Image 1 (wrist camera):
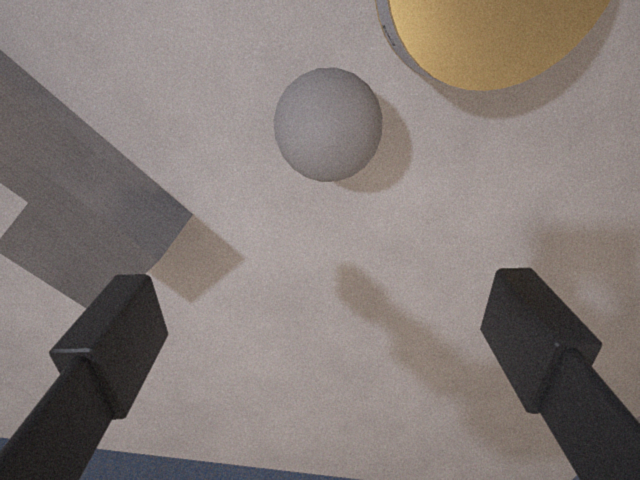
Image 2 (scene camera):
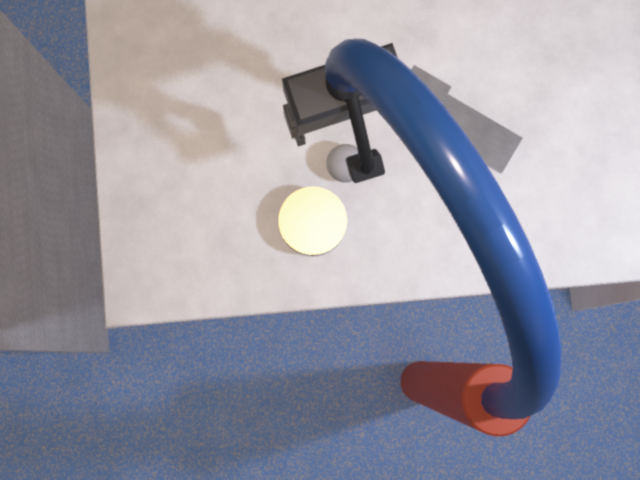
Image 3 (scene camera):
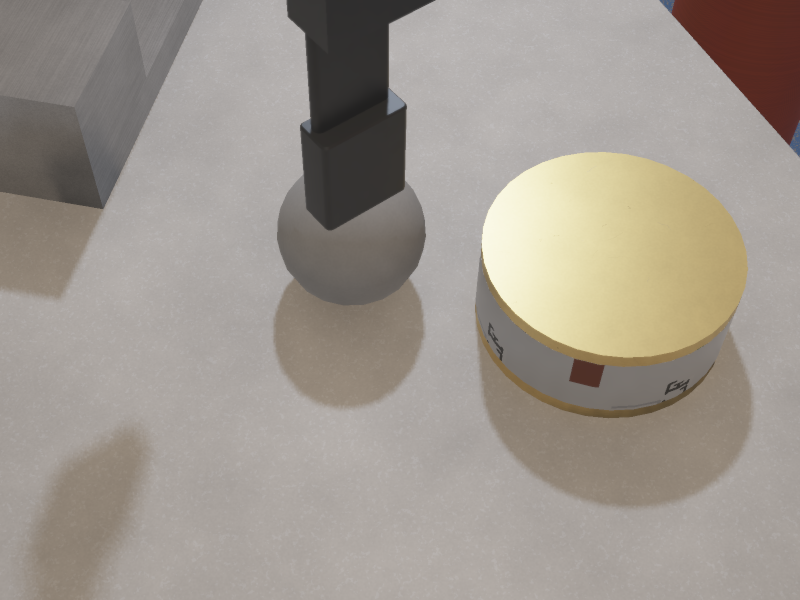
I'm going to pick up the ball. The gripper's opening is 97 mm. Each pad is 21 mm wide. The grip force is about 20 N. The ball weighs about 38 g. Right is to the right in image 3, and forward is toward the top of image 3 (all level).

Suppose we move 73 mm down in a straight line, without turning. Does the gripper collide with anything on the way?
No.
